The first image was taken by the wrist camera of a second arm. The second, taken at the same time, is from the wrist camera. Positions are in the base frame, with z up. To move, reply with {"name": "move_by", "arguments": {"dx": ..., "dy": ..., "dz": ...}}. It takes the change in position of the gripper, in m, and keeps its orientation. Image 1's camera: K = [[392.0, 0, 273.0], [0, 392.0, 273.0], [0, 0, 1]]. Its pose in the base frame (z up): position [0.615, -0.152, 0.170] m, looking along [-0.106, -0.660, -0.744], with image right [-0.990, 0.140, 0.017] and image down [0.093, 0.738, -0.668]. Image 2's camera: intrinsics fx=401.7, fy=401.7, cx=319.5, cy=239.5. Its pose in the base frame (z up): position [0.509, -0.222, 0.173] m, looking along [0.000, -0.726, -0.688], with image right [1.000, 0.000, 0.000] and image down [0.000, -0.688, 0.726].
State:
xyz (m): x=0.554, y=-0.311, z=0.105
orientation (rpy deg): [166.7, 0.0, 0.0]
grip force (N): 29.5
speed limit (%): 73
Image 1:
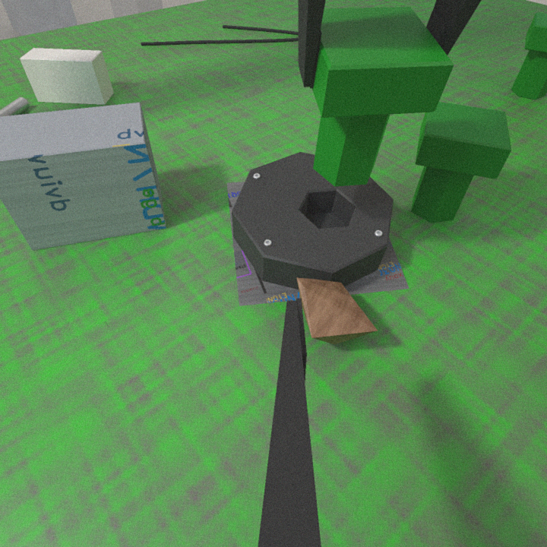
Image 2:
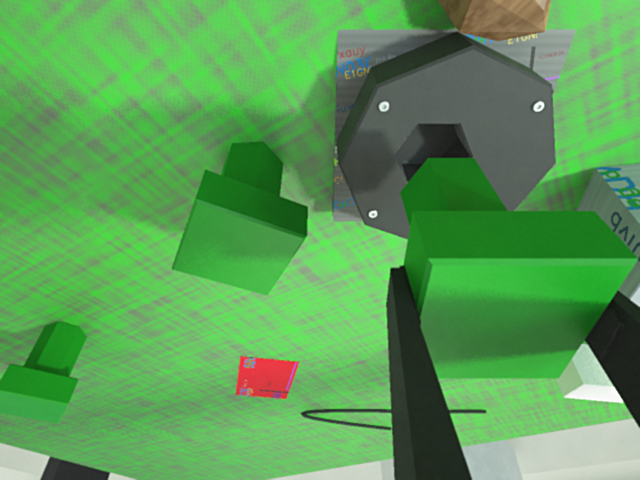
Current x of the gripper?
0.554 m

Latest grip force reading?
29.5 N

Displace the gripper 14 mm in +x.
{"name": "move_by", "arguments": {"dx": 0.014, "dy": 0.000, "dz": 0.000}}
